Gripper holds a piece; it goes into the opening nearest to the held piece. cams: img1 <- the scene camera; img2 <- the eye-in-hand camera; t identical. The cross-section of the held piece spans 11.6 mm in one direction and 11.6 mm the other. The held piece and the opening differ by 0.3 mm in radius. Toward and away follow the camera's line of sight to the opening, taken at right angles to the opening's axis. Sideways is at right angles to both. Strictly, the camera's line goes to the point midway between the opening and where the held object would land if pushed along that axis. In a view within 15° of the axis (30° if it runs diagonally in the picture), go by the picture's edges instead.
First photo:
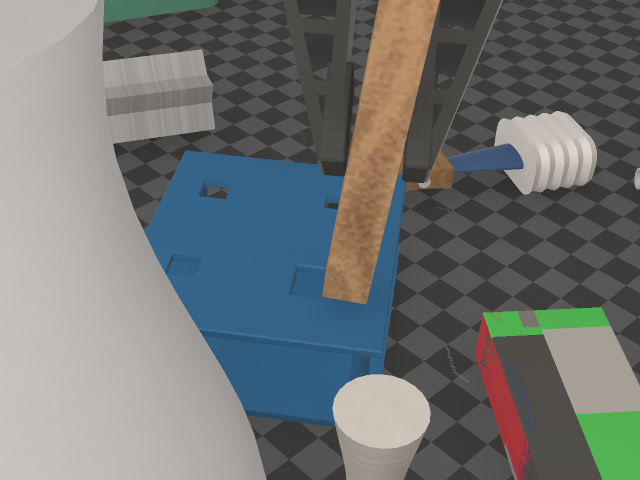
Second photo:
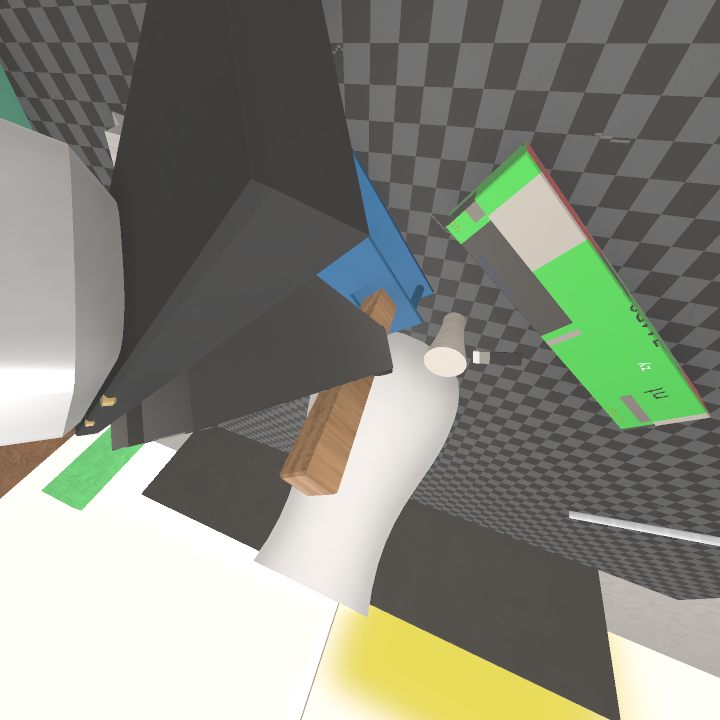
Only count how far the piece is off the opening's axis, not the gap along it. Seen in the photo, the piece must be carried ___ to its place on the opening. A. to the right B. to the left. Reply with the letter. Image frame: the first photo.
B

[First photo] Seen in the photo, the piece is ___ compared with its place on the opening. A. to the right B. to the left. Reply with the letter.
A

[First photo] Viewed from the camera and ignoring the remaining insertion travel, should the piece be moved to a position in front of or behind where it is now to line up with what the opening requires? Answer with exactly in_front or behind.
behind

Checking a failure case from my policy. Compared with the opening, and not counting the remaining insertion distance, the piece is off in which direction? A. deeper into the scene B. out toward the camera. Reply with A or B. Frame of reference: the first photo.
B

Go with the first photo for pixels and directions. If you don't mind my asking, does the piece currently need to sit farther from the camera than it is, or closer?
farther

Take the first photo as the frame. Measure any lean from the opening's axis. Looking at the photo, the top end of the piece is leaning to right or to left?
right
